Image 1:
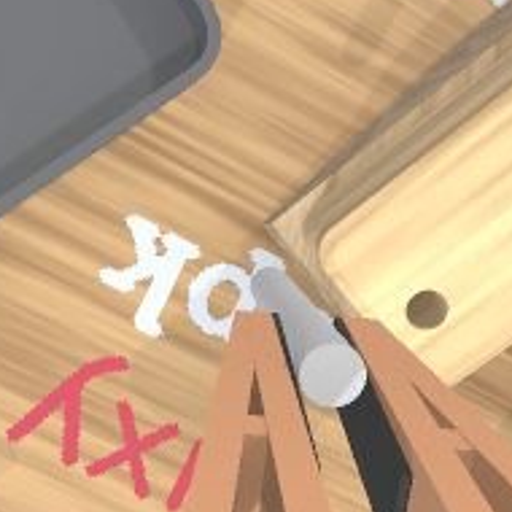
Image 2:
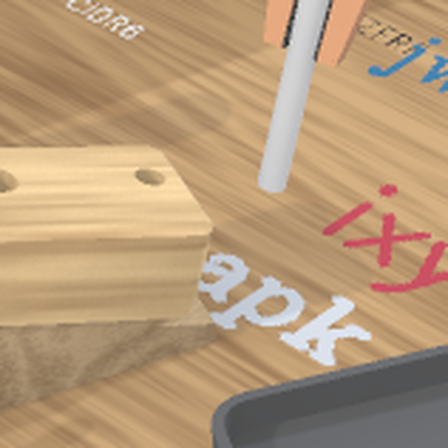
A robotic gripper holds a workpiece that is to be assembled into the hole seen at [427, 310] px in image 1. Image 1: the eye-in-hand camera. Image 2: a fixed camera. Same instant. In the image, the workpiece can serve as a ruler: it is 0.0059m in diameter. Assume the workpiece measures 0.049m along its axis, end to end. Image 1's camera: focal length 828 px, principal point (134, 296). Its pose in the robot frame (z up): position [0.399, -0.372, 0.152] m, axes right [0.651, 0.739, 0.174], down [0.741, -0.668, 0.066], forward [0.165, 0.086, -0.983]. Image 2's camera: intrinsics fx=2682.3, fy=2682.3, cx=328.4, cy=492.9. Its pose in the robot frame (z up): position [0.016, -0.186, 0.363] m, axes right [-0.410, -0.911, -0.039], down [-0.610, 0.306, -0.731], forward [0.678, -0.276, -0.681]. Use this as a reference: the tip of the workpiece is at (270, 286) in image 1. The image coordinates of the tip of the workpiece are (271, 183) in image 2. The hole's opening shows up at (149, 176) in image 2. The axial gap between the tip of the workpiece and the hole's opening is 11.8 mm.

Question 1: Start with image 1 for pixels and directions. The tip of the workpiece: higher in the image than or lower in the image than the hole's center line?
higher
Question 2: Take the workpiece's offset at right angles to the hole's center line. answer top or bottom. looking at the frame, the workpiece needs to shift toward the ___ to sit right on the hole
bottom
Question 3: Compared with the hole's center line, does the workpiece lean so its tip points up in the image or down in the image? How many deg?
down, 5°
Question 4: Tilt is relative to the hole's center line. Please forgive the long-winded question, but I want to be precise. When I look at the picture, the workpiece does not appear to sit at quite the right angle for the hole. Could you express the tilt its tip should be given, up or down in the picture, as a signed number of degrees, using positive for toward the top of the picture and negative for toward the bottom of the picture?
+5°
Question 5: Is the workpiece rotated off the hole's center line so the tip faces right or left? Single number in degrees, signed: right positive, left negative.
0
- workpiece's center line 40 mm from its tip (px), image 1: (316, 352)
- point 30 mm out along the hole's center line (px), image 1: (495, 376)
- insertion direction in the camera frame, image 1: [0.06, -0.26, 0.96]
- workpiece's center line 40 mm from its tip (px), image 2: (310, 16)
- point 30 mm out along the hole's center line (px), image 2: (179, 50)
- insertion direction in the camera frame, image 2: [-0.24, 0.79, 0.57]
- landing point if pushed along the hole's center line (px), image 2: (258, 232)
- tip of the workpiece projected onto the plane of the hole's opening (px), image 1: (262, 268)
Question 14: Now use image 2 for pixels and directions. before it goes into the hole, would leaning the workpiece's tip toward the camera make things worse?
no
